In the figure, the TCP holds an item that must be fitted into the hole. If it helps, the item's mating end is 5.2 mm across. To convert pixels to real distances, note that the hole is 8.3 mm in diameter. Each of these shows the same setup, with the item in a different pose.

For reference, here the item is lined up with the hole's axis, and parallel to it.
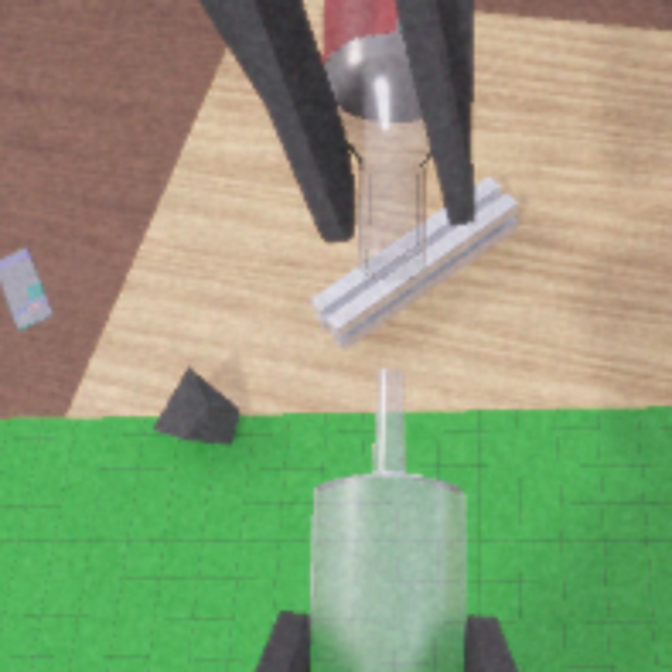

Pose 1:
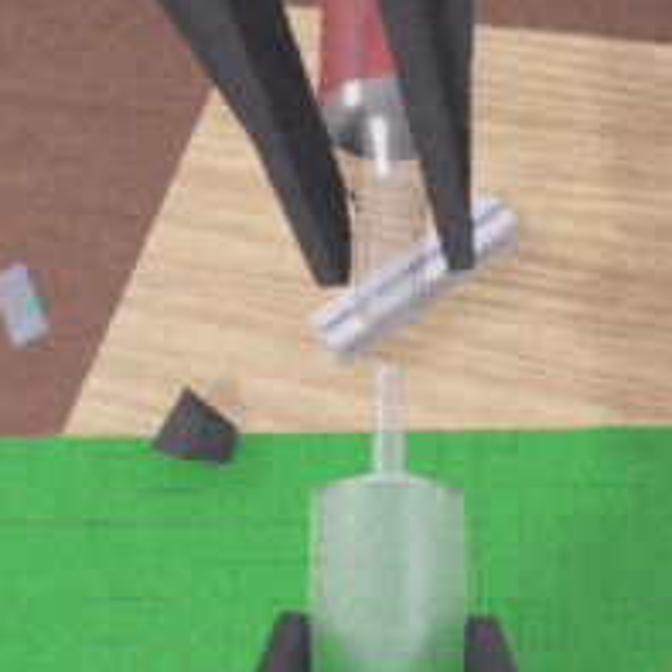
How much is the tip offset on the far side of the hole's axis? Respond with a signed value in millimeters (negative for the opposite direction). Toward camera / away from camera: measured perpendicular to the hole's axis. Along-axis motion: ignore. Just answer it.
-2

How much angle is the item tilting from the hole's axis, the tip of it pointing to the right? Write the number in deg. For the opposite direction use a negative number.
0

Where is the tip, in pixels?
(388, 369)

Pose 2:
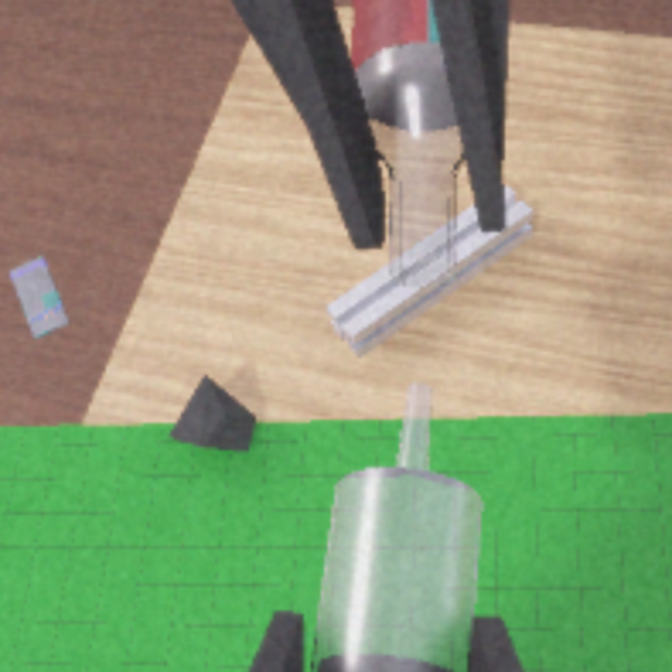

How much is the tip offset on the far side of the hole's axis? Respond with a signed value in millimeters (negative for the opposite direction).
6

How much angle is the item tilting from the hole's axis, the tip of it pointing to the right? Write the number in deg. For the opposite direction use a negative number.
5

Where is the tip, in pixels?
(420, 389)

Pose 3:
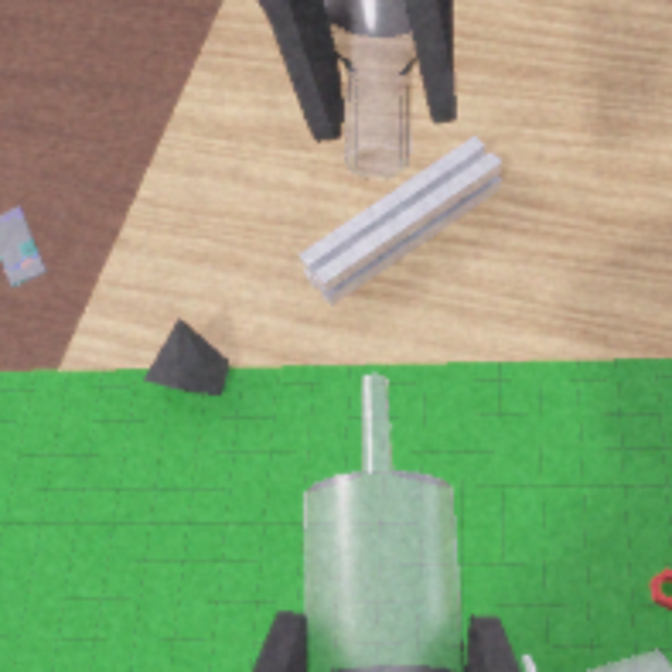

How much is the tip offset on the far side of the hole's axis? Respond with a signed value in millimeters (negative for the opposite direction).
-1

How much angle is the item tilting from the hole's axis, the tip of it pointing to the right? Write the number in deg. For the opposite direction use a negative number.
-3

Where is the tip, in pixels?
(373, 379)

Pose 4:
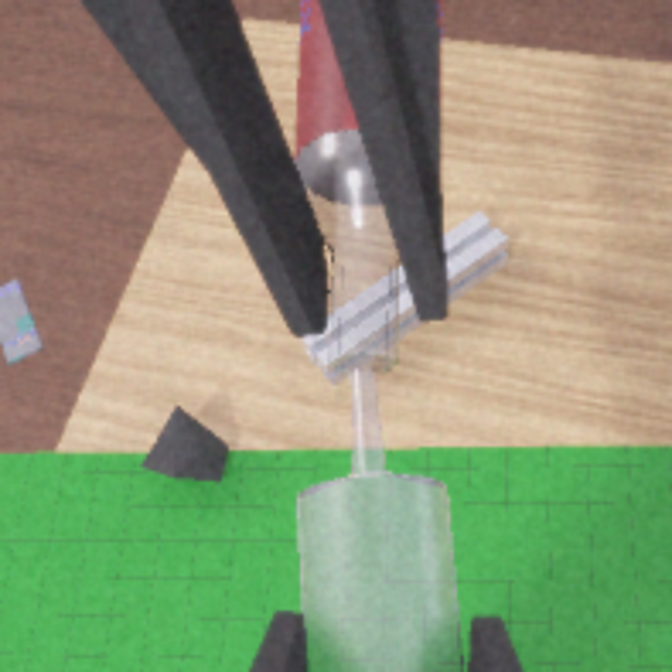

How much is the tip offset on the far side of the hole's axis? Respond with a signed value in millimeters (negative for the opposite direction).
-4

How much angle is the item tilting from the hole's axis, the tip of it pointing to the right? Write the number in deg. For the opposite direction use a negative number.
-5

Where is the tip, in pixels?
(362, 374)

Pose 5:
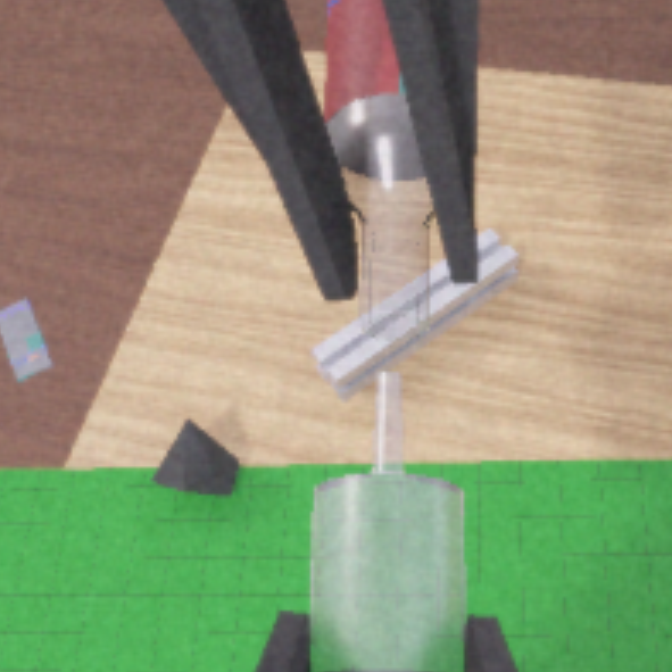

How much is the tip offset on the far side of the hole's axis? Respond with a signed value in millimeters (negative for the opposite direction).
1

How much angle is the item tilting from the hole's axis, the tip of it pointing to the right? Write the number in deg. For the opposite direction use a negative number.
0

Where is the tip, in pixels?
(389, 375)

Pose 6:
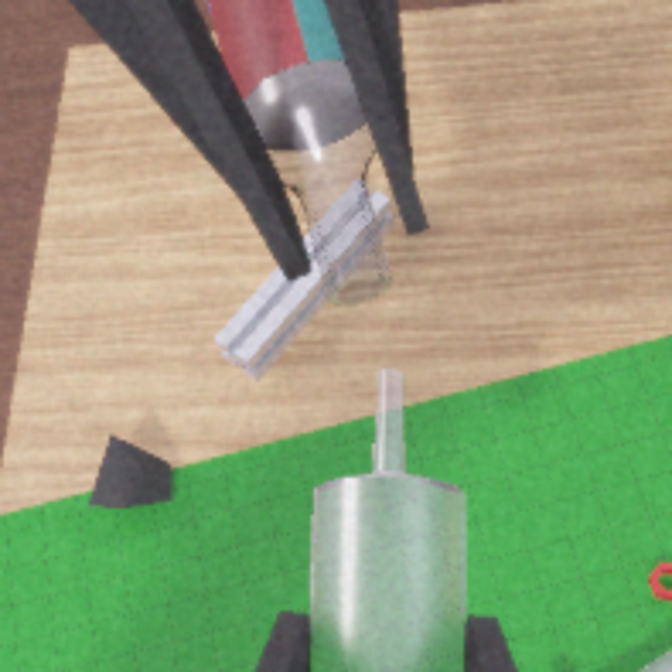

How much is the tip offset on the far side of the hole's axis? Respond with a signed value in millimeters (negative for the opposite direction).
-1

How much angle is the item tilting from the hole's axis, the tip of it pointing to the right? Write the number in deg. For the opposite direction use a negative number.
15

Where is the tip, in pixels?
(390, 373)

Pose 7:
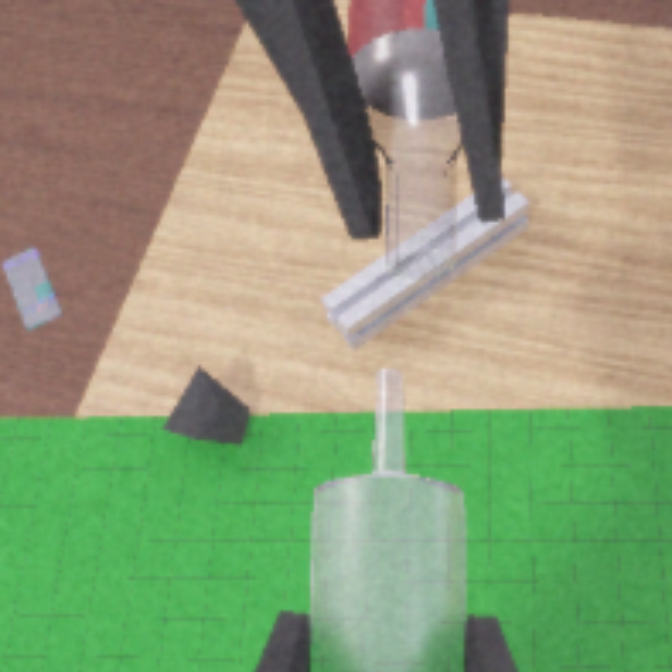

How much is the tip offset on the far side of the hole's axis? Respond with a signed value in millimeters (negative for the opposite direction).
1

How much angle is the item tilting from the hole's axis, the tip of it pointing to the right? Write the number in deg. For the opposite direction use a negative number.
0

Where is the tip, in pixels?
(390, 373)
